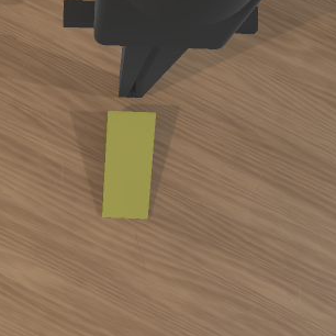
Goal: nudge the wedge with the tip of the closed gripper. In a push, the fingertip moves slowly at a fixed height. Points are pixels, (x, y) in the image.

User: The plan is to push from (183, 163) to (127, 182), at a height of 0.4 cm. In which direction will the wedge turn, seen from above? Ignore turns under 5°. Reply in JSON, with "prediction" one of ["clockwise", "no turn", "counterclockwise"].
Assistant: {"prediction": "clockwise"}
